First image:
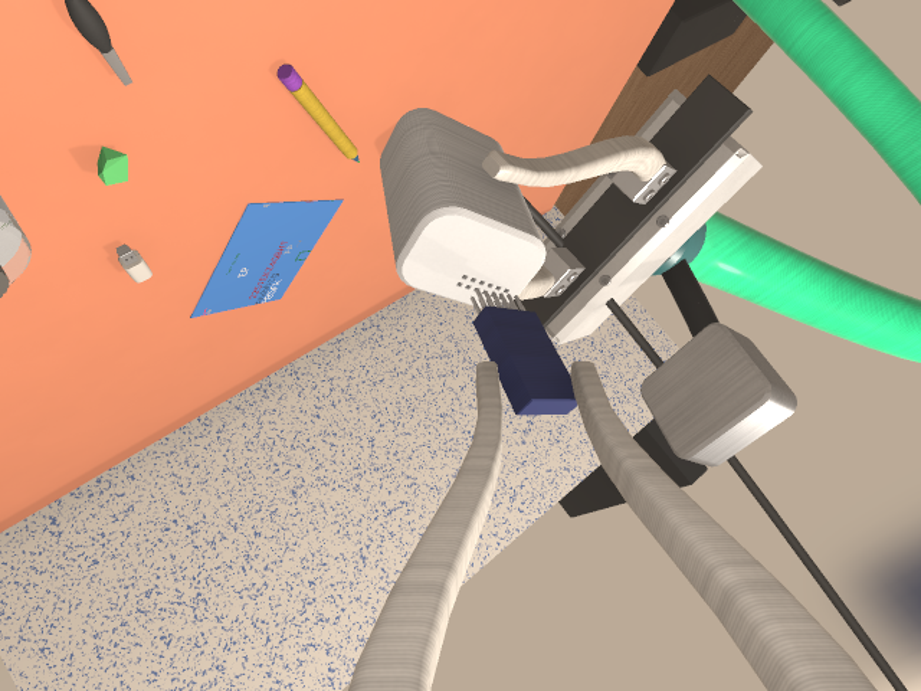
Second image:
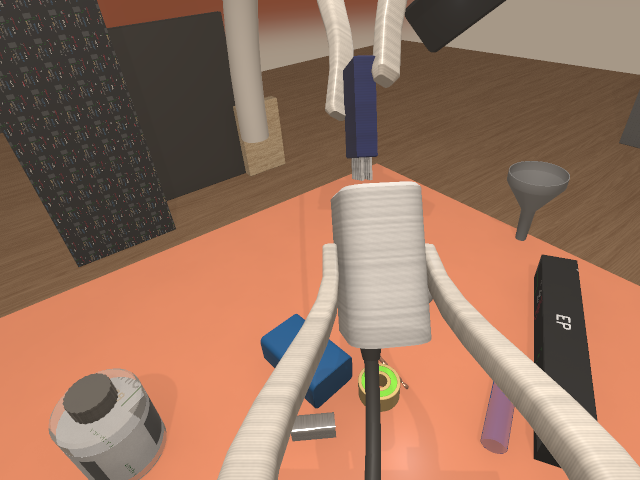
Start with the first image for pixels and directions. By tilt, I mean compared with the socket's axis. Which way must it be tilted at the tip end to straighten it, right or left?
right

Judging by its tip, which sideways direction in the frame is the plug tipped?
Left

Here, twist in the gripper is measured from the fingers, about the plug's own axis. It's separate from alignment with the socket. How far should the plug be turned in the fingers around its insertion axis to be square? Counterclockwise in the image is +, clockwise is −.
31°

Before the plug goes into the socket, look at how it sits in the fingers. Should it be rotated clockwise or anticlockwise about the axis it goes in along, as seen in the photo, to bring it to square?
It should be rotated anticlockwise.

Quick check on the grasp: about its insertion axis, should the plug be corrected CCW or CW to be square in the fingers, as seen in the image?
CCW

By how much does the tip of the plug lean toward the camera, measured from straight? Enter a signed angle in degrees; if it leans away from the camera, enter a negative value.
9°

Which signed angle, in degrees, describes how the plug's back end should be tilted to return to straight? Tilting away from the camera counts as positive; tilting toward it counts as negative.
-9°

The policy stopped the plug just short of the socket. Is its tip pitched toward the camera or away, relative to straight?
Its tip is pitched toward the camera.

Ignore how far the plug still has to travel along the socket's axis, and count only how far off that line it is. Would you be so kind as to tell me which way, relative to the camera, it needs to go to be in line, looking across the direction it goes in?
Toward the camera

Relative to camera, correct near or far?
Near

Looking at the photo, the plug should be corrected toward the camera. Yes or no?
Yes

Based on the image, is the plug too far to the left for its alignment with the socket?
No

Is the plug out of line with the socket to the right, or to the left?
right
